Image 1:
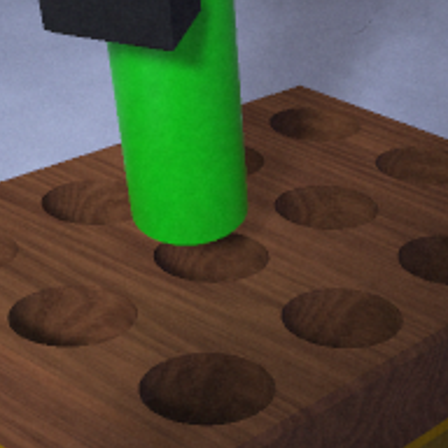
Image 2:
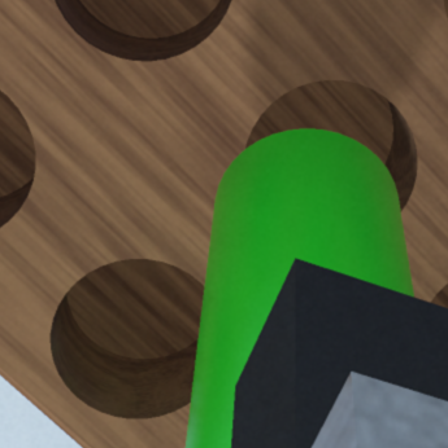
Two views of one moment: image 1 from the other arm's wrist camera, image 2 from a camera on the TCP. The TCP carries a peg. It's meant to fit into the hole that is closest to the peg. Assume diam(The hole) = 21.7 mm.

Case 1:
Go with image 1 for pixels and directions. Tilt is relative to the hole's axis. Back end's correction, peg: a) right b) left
a
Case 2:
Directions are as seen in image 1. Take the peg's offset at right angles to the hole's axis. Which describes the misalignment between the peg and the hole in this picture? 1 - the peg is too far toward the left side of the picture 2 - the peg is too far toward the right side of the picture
1
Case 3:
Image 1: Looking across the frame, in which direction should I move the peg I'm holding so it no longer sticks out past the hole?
To the right.
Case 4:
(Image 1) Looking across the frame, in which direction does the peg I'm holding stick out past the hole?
To the left.
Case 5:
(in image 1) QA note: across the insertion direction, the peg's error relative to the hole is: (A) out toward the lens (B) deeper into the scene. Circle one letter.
A
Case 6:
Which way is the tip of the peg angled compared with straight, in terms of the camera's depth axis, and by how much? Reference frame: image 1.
Away from the camera, 13°
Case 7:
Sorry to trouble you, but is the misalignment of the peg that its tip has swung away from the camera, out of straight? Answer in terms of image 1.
Yes
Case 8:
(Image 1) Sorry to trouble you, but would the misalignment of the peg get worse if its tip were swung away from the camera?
Yes
